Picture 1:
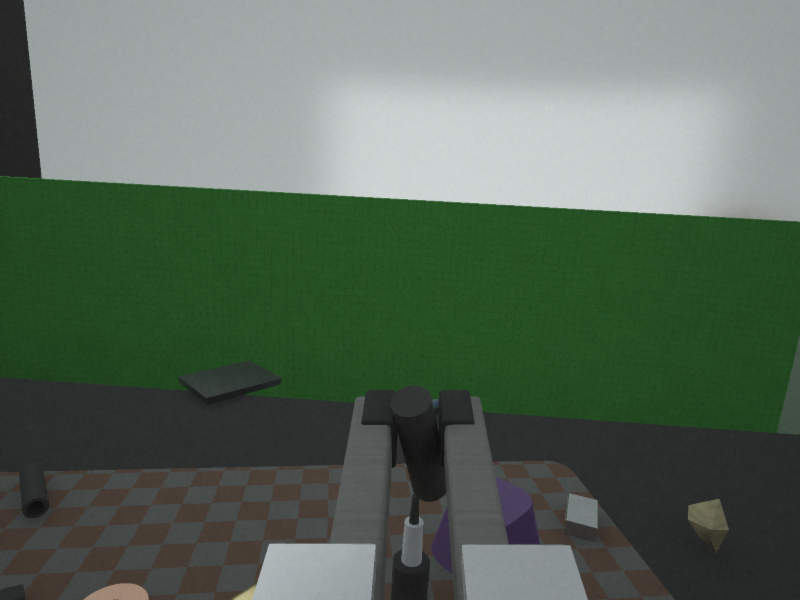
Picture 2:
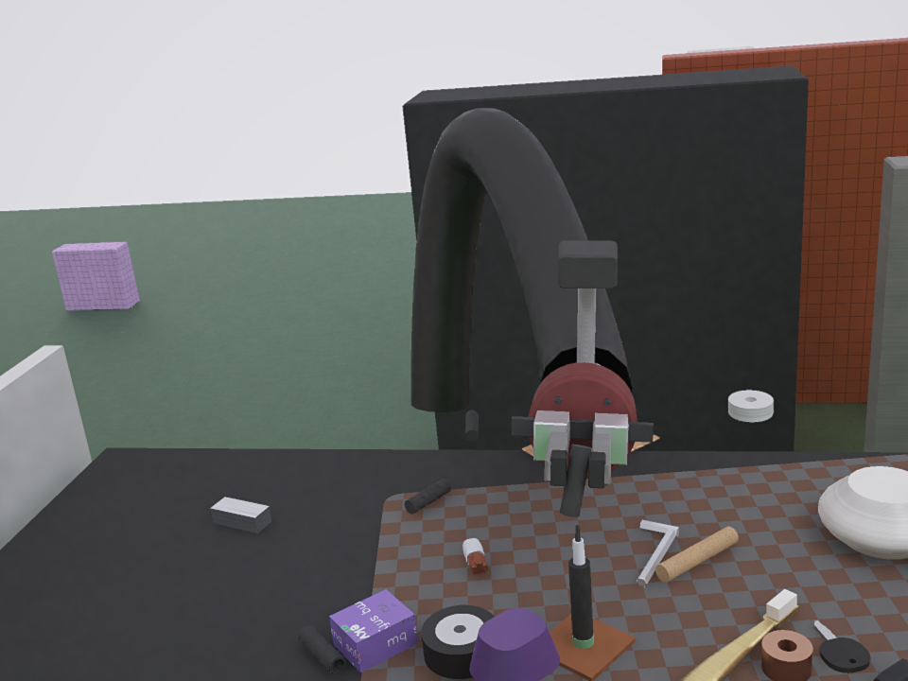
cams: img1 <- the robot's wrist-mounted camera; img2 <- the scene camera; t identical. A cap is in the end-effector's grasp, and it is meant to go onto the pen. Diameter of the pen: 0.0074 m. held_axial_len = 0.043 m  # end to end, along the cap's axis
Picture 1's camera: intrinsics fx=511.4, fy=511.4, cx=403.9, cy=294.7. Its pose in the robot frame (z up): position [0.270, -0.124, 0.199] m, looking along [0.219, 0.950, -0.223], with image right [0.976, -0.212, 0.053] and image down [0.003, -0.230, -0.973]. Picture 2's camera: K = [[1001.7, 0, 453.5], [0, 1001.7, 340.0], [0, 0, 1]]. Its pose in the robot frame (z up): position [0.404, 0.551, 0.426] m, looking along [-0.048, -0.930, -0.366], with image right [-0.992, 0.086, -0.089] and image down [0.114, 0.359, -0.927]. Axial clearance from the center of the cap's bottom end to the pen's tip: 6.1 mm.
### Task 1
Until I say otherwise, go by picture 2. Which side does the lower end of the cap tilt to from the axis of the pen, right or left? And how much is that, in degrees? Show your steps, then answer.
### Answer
Lower end at [569, 514]
30 mm back along its center line: [578, 466]
If it were straight, that would be at [567, 471]
The difference has a component of 11.4 px right
At about 1.66 px/mm, that's 11.4 / 1.66 = 6.9 mm
Its back end leans asin(6.9 / 30) = 13° that way, so its lower end points left
Final answer: left, 13°
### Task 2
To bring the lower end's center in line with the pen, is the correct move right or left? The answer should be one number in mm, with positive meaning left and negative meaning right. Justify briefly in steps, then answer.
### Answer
Lower end at [569, 514], pen at [577, 525]
Gap along the axis ≈ 6.1 mm
Pushed straight on, it lands at [569, 523]
Its miss has a component of 7.4 px left
Scale that way ≈ 1.64 px/mm
Offset = 7.4 / 1.64 = 4.5 mm
Final answer: -4.5
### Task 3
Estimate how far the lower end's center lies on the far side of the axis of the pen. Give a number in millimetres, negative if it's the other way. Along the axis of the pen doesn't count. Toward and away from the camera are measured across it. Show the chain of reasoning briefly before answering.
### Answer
Picture 2: lower end at [569, 514], pen at [577, 525]
Picture 1: lower end at [430, 486], pen at [415, 495]
Let g be the gap along the axis, d the offset away from picture 2's camera, and s the offset to the right in picture 2
s ≈ -4.5 mm
In picture 2 it looks 6.9 mm out along the axis: 0.84 g + 0.53 d = 6.9
In picture 1 it looks 3.5 mm out along the axis: 0.83 g - 0.56 d - 0.06 s = 3.5
Solving: g = 6.1 mm, d = 3.3 mm
Final answer: 3.3
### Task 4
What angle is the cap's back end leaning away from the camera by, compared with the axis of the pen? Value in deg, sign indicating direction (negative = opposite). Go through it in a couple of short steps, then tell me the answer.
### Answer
If it were straight, the cap would be seen about 58° from end-on
It's seen about 81° from end-on
Its back end leans 81 - 58 = 23° farther from the camera, so its lower end points closer to the camera
Final answer: 23
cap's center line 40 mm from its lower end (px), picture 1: [412, 406]
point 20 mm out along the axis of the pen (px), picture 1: [419, 444]
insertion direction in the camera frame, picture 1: [-0.05, 0.97, 0.22]
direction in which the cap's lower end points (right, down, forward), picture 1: [0.16, 0.80, 0.57]
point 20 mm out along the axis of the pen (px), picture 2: [575, 497]
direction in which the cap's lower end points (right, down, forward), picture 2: [-0.18, 0.98, 0.01]
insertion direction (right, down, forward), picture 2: [0.09, 0.93, 0.37]
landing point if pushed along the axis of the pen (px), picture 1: [429, 501]
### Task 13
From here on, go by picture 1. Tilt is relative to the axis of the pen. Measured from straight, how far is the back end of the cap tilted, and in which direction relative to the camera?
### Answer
24°, toward the camera
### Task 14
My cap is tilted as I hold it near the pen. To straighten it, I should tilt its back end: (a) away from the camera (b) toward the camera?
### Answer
a
